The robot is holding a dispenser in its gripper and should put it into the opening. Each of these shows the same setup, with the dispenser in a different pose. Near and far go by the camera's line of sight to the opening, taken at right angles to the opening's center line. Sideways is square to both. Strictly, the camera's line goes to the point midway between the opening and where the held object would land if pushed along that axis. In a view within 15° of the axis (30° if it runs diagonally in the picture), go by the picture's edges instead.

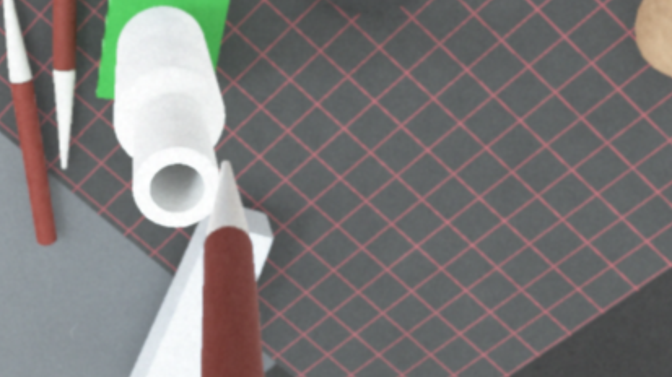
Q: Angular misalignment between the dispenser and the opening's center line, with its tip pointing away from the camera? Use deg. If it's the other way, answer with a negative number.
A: 1.3
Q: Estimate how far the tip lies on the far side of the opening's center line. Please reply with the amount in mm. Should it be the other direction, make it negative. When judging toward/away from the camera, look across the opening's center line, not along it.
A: -5.8
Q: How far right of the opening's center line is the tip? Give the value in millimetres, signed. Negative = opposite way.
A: 11.8
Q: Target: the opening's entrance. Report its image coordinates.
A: (176, 188)
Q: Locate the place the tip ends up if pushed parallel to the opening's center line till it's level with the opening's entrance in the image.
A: (224, 156)

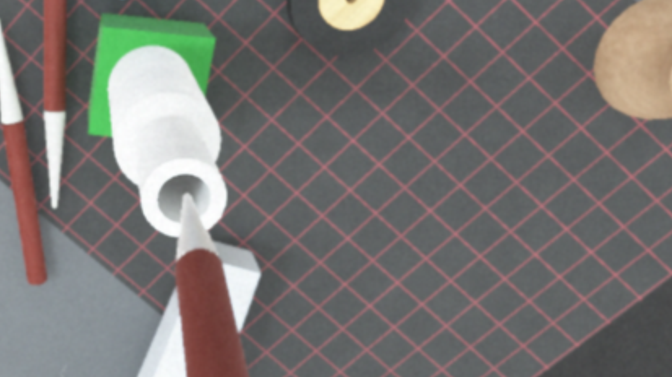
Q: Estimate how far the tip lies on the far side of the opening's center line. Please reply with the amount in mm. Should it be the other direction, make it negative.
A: -4.3
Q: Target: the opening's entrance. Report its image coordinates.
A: (183, 198)
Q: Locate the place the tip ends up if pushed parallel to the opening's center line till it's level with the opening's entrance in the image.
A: (182, 182)

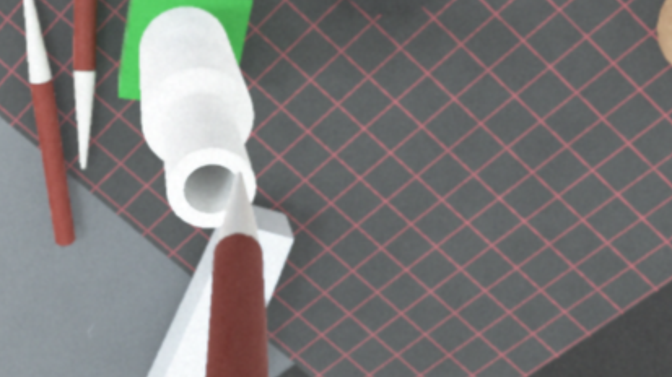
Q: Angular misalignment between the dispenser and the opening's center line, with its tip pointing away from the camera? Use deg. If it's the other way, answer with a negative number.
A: 3.2
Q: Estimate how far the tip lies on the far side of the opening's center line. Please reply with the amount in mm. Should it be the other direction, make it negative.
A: -4.7
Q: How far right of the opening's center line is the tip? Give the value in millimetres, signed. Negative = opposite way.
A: 6.9
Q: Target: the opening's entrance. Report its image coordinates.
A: (211, 189)
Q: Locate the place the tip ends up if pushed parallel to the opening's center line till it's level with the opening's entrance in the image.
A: (236, 164)

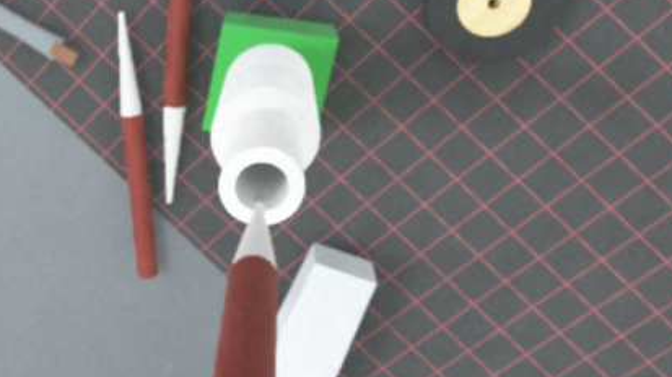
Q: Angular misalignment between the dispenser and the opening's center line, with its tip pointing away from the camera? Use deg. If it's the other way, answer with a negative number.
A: 0.0
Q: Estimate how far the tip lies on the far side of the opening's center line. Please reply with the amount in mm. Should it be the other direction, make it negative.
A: -1.7
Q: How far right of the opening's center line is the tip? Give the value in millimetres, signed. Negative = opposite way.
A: -0.2
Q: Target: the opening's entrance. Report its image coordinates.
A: (261, 187)
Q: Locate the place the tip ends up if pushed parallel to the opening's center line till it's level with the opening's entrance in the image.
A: (261, 180)
